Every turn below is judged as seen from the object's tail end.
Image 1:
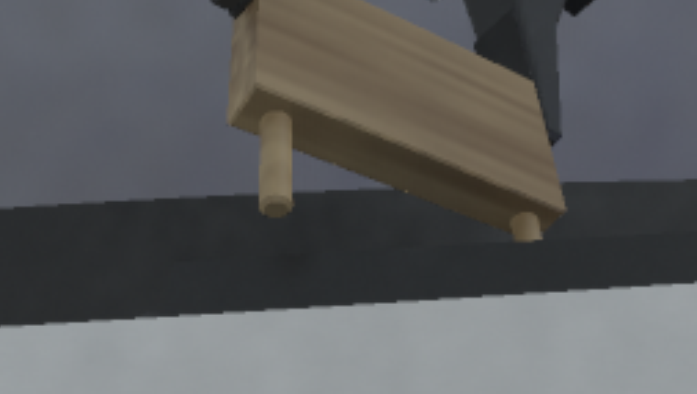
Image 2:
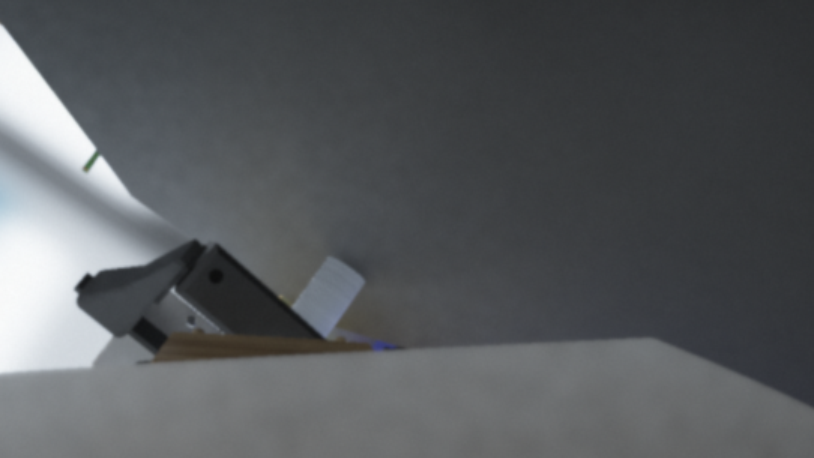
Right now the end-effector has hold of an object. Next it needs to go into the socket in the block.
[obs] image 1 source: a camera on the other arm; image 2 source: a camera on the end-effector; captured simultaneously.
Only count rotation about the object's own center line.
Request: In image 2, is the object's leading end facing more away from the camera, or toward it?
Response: away

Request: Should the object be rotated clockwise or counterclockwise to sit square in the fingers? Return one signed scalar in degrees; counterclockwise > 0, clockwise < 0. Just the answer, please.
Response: 7

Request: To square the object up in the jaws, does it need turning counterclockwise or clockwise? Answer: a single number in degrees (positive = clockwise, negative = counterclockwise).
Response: -7
